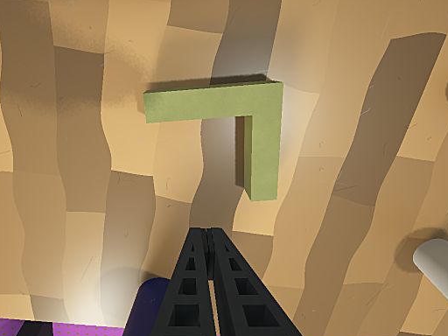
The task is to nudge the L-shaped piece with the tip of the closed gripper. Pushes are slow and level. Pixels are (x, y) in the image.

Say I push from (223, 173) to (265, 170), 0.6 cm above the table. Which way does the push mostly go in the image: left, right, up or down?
right

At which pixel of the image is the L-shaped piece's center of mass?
(232, 124)

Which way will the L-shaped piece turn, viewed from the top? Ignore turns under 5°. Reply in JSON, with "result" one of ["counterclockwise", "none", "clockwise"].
{"result": "counterclockwise"}
